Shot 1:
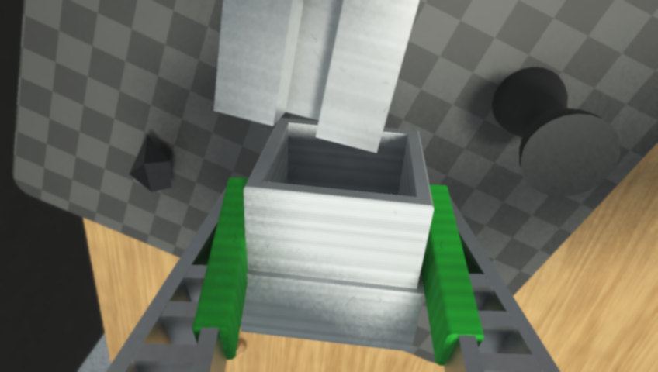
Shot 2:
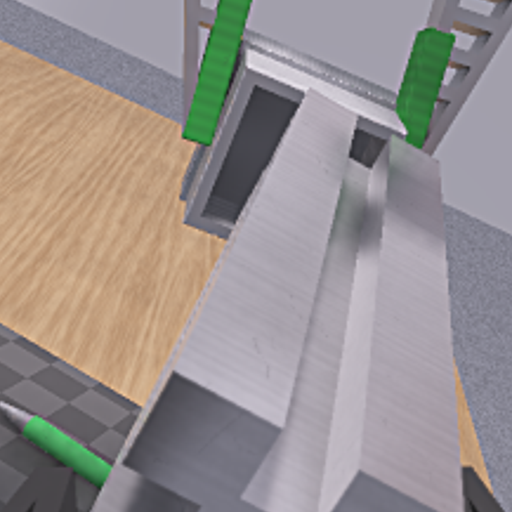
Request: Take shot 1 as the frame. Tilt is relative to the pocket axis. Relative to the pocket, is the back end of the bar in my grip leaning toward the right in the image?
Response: Yes
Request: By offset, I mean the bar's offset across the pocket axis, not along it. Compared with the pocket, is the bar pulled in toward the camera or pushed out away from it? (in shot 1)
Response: Pulled in
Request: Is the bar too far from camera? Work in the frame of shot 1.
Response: No
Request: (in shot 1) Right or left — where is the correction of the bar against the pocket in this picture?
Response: Right
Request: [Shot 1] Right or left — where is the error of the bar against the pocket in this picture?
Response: Left
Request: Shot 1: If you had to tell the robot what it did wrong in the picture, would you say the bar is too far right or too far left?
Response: I'd say it's too far left.
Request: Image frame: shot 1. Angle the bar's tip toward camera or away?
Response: away
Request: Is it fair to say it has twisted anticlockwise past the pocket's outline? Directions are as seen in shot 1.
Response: No
